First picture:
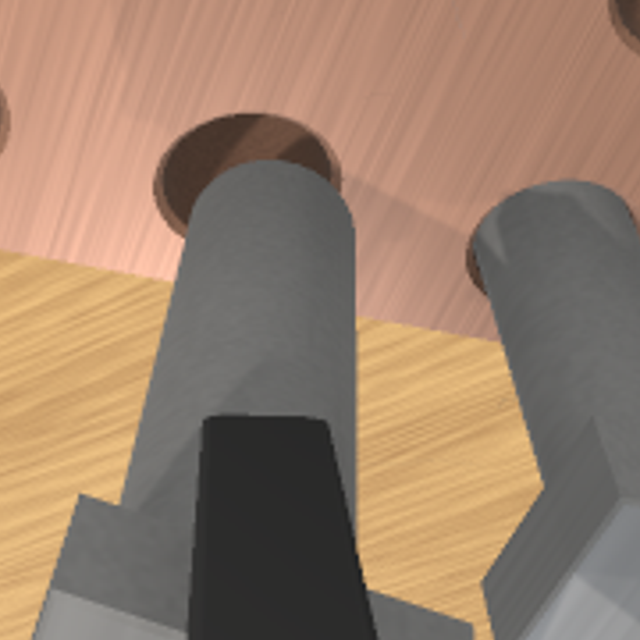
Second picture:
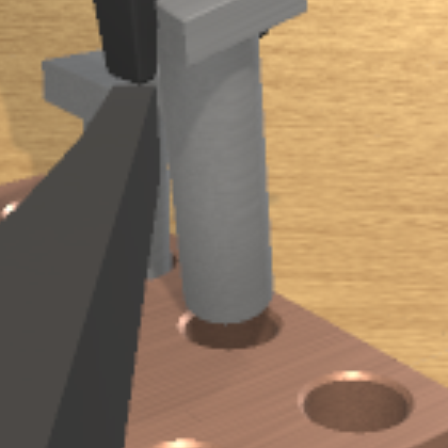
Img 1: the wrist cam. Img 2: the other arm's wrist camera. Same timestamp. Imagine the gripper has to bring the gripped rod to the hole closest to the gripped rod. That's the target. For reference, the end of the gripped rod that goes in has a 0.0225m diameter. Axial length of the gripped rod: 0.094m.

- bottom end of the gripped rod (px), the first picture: (271, 237)
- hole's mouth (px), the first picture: (247, 186)
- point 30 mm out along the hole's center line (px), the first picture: (265, 351)
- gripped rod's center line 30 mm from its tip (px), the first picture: (257, 354)
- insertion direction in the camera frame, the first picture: [-0.03, -0.56, 0.83]
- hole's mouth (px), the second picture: (230, 324)
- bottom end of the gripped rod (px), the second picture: (228, 291)
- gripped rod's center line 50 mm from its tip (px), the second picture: (215, 131)
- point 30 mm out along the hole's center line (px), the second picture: (229, 211)
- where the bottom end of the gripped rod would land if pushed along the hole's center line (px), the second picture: (228, 316)
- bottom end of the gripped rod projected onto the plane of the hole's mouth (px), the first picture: (267, 201)
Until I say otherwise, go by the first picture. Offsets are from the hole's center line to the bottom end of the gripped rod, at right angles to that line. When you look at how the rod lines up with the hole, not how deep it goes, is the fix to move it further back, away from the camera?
No
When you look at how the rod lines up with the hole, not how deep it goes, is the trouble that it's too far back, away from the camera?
Yes
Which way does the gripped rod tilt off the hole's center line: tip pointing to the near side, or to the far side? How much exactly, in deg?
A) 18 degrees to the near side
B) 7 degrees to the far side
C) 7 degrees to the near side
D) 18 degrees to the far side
D
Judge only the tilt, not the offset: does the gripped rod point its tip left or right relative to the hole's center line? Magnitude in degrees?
right, 6 degrees
